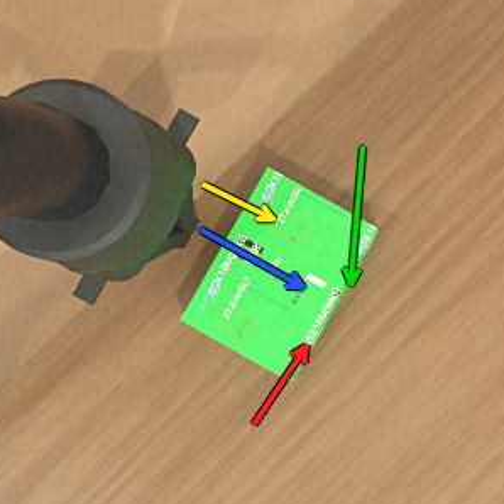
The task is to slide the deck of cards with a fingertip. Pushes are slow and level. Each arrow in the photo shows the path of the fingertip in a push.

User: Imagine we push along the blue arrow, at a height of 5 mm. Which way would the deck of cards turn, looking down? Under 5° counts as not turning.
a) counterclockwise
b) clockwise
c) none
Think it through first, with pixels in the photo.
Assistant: The push goes from (201, 230) to (302, 286).
In the photo, it goes mostly right.
The center of mass is at (280, 274).
The push's line passes through the center of mass.
Pushing right, through the center of mass, slides it with almost no turn.
Answer: c
